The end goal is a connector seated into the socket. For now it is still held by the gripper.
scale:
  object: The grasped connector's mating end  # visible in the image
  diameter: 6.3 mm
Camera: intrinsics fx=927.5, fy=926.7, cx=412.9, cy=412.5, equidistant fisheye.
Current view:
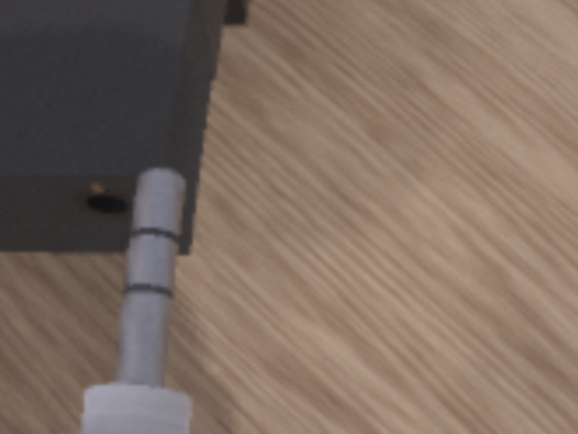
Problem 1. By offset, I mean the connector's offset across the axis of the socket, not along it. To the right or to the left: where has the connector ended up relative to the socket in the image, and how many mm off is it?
To the right, 7.3 mm
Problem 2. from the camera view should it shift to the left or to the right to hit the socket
to the left
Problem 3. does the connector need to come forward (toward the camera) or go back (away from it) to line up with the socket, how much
back, 22.1 mm
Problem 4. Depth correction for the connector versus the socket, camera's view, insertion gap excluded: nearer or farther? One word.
farther
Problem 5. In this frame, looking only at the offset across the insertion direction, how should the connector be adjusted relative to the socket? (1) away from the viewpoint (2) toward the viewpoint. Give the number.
1
